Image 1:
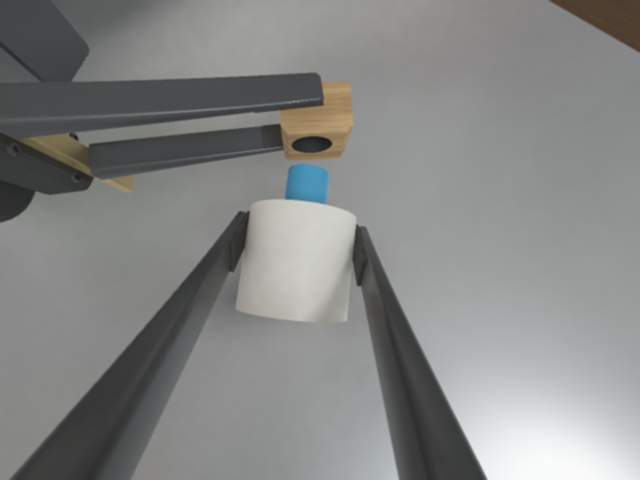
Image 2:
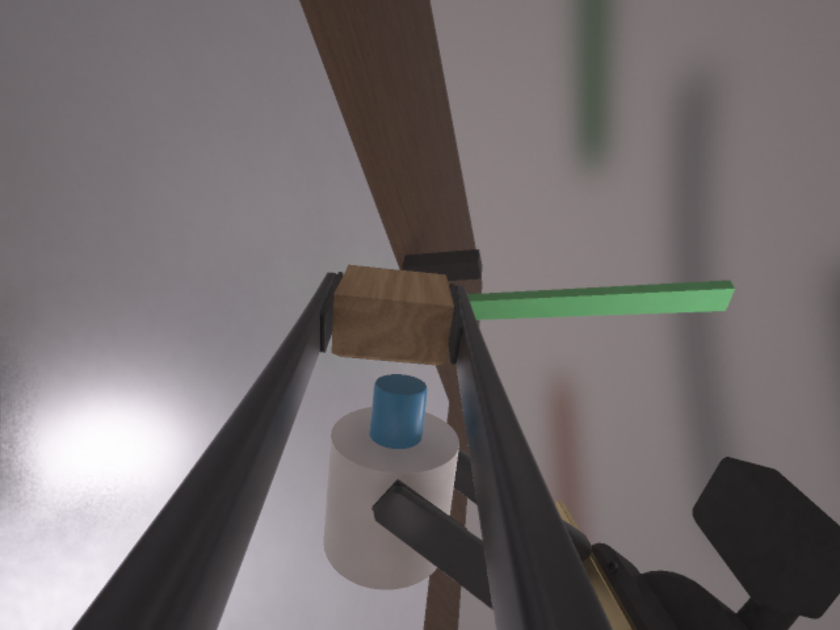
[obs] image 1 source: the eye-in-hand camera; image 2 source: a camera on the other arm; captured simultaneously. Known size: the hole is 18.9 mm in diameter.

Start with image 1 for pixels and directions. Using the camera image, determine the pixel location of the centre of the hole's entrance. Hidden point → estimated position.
(311, 145)
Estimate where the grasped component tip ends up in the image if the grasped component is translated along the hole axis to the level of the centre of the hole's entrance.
(307, 143)
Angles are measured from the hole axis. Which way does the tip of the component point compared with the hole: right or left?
Right
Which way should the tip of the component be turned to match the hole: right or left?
Left
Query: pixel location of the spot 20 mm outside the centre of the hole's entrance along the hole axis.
(314, 187)
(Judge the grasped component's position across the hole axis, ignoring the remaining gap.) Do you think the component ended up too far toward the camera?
Yes
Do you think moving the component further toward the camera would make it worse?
Yes
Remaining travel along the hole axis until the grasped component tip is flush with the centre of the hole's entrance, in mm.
13.4 mm
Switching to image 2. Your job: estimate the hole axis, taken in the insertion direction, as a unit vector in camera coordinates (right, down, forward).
[0.12, -0.93, -0.36]
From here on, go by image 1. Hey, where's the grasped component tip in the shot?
(309, 171)
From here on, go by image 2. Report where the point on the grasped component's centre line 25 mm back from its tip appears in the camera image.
(394, 449)
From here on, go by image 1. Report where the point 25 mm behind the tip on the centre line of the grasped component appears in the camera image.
(302, 226)
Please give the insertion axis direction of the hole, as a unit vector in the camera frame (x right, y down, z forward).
[-0.06, -0.99, 0.15]
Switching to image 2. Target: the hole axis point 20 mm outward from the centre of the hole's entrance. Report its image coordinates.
(393, 396)
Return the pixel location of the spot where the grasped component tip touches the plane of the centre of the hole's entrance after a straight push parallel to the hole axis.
(405, 349)
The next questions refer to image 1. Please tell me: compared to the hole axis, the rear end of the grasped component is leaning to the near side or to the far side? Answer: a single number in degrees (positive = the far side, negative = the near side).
-1
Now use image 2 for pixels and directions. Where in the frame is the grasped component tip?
(401, 383)
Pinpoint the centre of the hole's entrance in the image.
(398, 346)
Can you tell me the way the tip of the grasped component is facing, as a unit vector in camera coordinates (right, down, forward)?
[0.11, -0.98, -0.19]
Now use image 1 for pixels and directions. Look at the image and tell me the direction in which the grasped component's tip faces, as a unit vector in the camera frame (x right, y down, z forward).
[0.11, -0.98, 0.16]
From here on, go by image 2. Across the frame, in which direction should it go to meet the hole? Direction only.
left
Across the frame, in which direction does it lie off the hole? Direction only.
right
